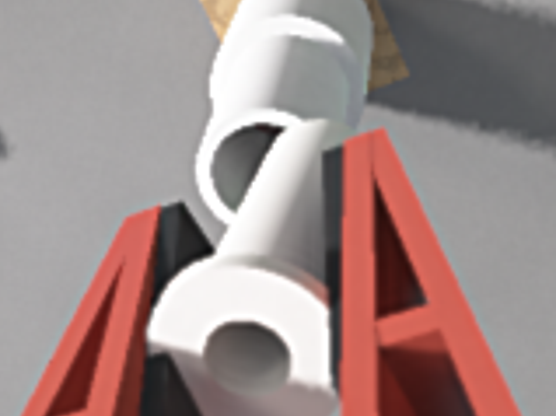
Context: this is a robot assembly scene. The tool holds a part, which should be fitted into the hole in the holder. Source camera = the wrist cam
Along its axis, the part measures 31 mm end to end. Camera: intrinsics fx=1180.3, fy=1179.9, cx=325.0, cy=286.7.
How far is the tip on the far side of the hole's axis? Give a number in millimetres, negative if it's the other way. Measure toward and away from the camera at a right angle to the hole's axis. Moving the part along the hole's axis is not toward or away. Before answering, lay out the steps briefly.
Tip at [324, 173], hole at [265, 174]
Gap along the axis ≈ 6.4 mm
Pushed straight in, it lands at [329, 144]
Its miss has a component of 43.7 px toward the camera
Scale that way ≈ 9.47 px/mm
Offset = 43.7 / 9.47 = 4.6 mm
=> -4.6
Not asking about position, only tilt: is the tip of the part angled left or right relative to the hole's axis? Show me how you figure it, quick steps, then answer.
Tip at [324, 173]
30 mm back along its center line: [251, 349]
If it were straight, that would be at [292, 358]
The difference has a component of 42.4 px left
At about 14.55 px/mm, that's 42.4 / 14.55 = 2.9 mm
Its rear end leans asin(2.9 / 30) = 6° that way, so its tip points right
=> Right
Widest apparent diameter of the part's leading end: 115 px
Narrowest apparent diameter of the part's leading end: 103 px
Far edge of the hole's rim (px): [255, 223]
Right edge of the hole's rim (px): [320, 187]
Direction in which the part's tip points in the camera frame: [0.17, -0.49, 0.86]
